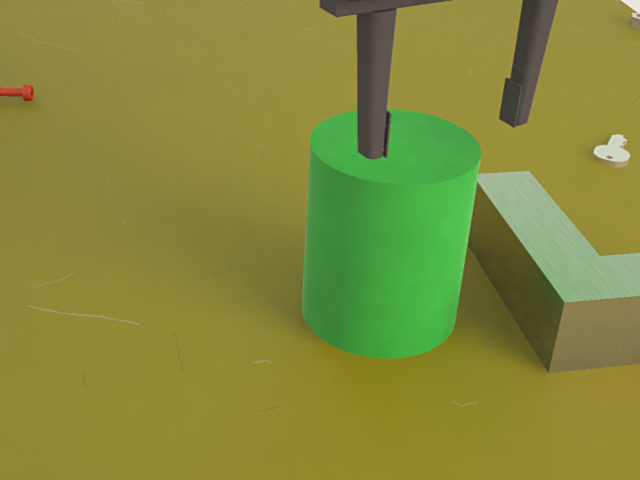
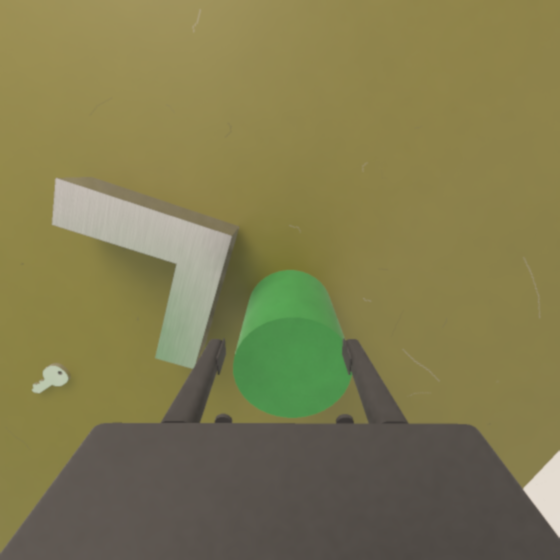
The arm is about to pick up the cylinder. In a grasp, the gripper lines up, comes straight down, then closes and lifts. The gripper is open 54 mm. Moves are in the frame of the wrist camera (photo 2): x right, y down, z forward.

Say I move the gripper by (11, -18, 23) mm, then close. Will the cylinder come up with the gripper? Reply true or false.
false

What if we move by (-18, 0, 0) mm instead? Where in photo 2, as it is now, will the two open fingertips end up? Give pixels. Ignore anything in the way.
(186, 346) and (303, 346)

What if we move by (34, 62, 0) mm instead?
(299, 479) and (416, 480)
